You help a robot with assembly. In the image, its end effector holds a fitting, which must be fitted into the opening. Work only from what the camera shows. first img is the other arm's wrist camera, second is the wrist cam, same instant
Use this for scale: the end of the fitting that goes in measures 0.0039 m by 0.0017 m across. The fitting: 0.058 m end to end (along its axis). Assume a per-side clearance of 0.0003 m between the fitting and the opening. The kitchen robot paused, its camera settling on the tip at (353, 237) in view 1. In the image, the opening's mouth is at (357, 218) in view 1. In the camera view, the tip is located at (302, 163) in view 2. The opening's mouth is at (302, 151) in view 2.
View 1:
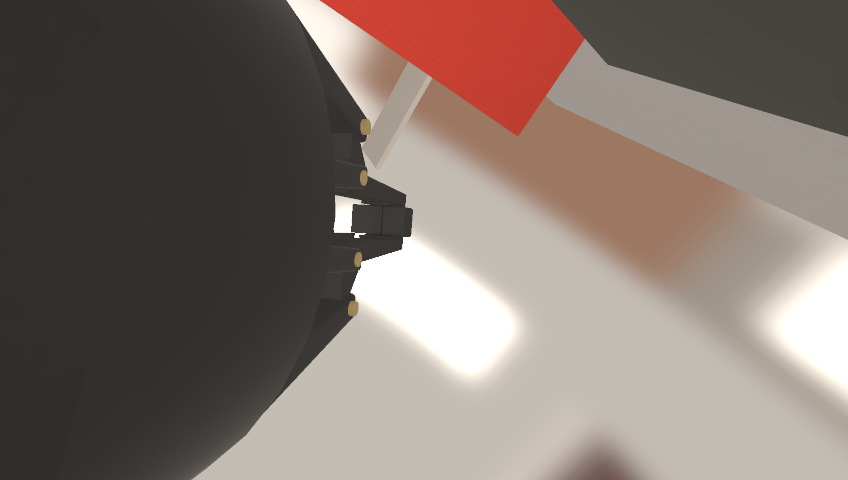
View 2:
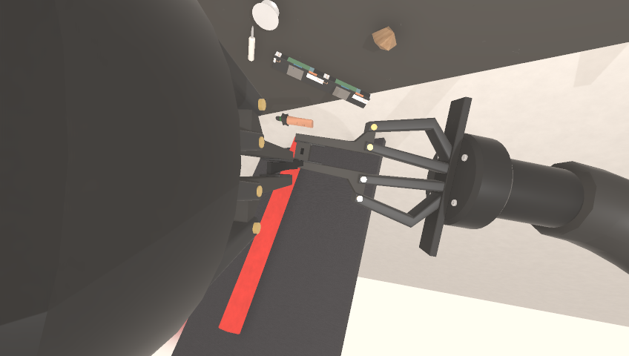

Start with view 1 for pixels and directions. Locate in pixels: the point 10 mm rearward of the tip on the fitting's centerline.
(336, 236)

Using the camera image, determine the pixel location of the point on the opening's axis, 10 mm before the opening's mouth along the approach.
(338, 217)

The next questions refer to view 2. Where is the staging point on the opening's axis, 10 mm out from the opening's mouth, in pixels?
(300, 151)

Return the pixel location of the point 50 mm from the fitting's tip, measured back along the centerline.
(274, 167)

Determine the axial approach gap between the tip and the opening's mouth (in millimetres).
0.6 mm

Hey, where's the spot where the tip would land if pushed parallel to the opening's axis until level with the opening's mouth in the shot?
(302, 163)

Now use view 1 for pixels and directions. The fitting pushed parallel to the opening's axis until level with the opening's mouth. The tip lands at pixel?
(354, 237)

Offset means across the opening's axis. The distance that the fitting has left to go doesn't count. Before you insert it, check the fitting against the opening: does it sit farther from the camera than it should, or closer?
Closer

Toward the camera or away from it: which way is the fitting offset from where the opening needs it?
Toward

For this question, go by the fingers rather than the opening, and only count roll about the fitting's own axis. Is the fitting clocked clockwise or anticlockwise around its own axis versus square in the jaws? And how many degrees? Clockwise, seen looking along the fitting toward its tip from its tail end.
Unclear from this view: somewhere between 27° clockwise and 16° anticlockwise. I'd look again from closer, or from another side.

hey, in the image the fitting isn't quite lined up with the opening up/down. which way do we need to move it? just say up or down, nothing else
up

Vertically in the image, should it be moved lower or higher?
Higher

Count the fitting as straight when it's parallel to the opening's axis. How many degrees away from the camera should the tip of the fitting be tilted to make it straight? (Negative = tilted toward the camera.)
12°

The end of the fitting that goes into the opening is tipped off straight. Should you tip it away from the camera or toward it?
away

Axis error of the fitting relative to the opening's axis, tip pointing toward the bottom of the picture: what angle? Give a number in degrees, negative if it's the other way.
-3

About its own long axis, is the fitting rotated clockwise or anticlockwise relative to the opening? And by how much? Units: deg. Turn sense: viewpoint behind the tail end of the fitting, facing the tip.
Unclear from this view: somewhere between 3° clockwise and 40° anticlockwise. I'd look again from closer, or from another side.
